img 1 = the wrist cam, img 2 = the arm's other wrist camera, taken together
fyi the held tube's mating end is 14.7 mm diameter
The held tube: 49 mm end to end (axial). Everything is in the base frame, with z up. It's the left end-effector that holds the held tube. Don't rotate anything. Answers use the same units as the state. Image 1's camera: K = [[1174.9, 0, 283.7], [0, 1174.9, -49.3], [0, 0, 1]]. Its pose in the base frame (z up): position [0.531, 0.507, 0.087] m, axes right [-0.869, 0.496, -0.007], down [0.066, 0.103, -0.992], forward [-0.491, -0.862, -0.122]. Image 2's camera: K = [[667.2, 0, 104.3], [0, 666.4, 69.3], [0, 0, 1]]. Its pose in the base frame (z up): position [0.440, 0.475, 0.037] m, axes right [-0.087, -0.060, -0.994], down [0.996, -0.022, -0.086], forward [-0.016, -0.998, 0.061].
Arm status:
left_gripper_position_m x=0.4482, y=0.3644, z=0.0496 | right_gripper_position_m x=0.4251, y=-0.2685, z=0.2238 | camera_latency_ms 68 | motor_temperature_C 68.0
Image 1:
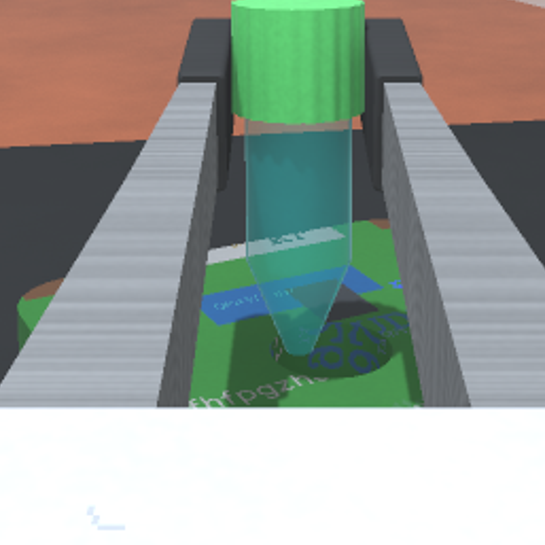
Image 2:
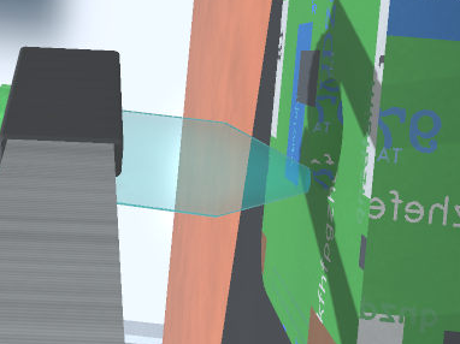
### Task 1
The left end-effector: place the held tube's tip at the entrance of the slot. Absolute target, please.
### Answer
x=0.4410, y=0.3614, z=0.0468
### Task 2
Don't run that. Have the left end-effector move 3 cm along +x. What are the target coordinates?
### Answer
x=0.4782, y=0.3644, z=0.0496
